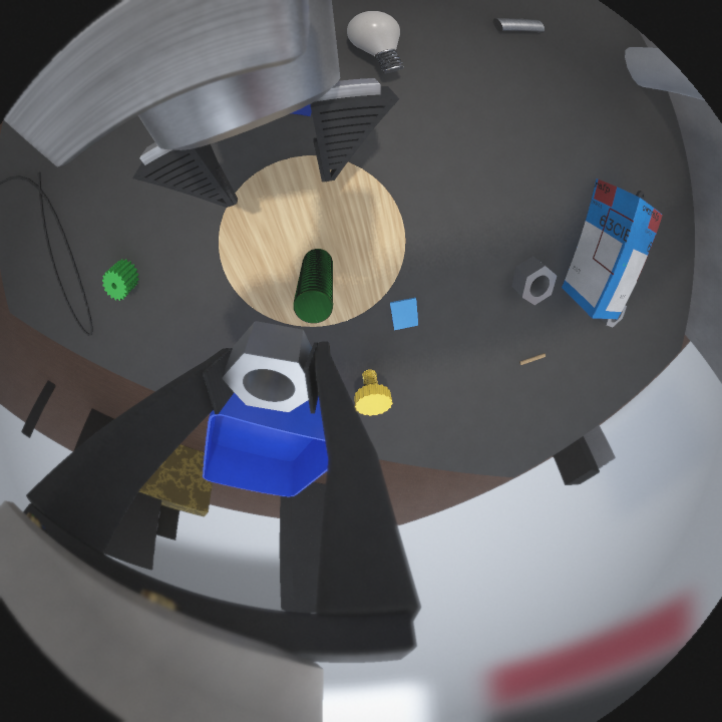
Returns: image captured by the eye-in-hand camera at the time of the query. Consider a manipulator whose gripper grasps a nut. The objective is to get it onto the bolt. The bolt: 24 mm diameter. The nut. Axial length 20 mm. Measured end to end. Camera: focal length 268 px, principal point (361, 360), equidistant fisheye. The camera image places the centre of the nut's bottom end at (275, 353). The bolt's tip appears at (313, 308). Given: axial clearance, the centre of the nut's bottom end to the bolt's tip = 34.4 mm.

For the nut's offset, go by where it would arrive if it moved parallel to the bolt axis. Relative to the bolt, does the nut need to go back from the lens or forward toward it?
Forward toward the lens, 6.8 mm.
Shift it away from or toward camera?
Toward
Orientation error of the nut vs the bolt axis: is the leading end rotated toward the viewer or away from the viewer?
toward
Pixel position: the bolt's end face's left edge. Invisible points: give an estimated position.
(294, 305)
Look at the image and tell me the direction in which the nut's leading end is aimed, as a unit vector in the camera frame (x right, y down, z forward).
[-0.05, -0.74, 0.68]
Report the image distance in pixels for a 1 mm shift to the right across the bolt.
1.7
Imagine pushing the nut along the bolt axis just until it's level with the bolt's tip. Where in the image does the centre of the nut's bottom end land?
(284, 313)
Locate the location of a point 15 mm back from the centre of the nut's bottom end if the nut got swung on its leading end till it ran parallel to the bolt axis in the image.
(271, 376)
